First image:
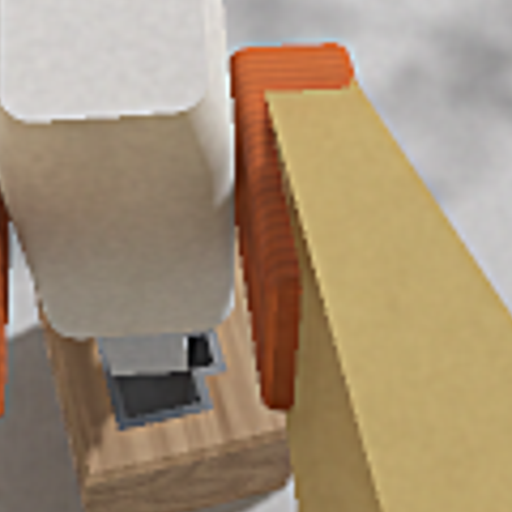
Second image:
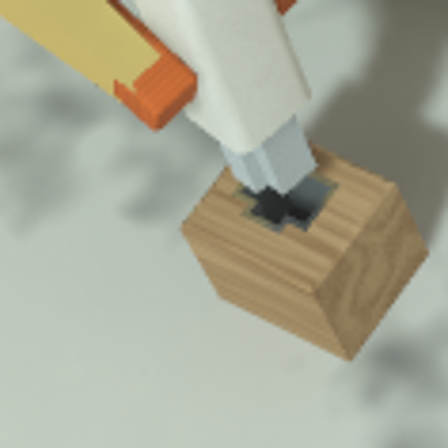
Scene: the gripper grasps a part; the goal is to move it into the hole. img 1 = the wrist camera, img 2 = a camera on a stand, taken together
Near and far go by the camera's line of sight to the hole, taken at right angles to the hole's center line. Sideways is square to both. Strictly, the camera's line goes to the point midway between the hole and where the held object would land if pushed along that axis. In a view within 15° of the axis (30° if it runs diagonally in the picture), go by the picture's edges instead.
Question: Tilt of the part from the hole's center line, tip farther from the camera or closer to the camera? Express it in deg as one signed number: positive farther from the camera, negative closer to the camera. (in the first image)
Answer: 2
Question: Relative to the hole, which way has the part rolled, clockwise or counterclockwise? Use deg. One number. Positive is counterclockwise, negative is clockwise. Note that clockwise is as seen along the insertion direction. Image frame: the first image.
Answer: -11
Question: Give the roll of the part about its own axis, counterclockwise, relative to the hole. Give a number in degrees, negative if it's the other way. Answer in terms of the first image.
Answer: -11
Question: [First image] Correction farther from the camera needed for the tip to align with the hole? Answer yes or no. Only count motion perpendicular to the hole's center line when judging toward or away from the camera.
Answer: No
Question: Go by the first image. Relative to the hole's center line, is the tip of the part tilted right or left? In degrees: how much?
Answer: 3 degrees right
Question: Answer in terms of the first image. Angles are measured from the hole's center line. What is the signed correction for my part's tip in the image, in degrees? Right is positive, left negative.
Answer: -3°
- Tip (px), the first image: x=147, y=311
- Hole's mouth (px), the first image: x=148, y=352
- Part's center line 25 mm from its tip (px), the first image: x=129, y=202
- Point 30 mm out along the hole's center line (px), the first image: x=152, y=223
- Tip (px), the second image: x=274, y=161
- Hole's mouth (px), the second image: x=286, y=189
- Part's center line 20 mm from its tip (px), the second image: x=240, y=83
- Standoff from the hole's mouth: 9.0 mm
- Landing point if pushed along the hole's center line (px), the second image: x=290, y=191
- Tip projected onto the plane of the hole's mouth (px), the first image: x=146, y=345
